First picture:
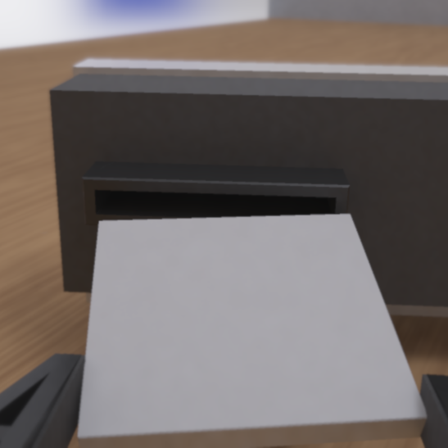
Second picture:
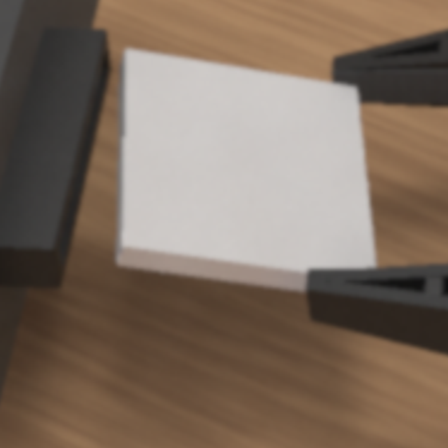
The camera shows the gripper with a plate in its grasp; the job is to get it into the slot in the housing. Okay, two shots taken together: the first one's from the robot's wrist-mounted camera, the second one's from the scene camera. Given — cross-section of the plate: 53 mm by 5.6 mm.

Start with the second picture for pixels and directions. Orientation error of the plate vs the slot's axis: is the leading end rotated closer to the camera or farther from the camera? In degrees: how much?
closer, 19°
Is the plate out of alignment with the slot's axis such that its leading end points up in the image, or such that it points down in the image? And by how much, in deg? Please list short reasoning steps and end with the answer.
Leading end at (120, 151)
50 mm back along its center line: (362, 189)
If it were straight, that would be at (374, 161)
The difference has a component of 28.4 px down in the image
At about 5.05 px/mm, that's 28.4 / 5.05 = 5.6 mm
Its rear end leans asin(5.6 / 50) = 6° that way, so its leading end points up in the image
Answer: up, 6°
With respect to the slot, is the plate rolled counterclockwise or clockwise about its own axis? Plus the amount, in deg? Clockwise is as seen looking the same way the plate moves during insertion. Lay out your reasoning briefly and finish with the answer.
Across its leading end, its midline runs from (119, 255) to (122, 57)
Matched to the slot, that would run from (119, 256) to (122, 56)
So it's rolled about 1° clockwise
Answer: clockwise, 1°
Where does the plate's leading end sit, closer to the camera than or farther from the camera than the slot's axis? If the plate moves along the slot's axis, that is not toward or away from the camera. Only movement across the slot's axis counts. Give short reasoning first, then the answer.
The second picture: leading end at (120, 151), slot at (85, 153)
The first picture: leading end at (226, 227), slot at (214, 206)
Let g be the gap along the axis, d the offset away from the second picture's camera, and s the offset downward in the second picture
s ≈ -0.5 mm
In the second picture it looks 6.9 mm out along the axis: 0.98 g + 0.19 d = 6.9
In the first picture it looks 3.4 mm across the axis (right is positive): 0.8 d - 0.6 s = 3.4
Solving: g = 6.3 mm, d = 3.9 mm
Answer: farther
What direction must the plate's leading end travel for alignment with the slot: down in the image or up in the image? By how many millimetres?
down, 0.5 mm
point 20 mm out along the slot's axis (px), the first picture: (207, 240)
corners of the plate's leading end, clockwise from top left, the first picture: (99, 220), (349, 213), (345, 233), (101, 240)
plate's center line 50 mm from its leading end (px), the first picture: (255, 436)
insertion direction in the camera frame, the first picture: [0.05, -0.33, 0.94]
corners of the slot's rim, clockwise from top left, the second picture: (106, 48), (109, 68), (62, 268), (59, 247)
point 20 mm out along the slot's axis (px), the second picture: (187, 157)
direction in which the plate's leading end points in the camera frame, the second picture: [-0.95, -0.18, -0.24]
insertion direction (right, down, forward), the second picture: [-1.00, -0.03, 0.08]
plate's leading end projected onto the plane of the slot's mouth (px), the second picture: (89, 150)
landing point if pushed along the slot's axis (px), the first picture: (227, 216)
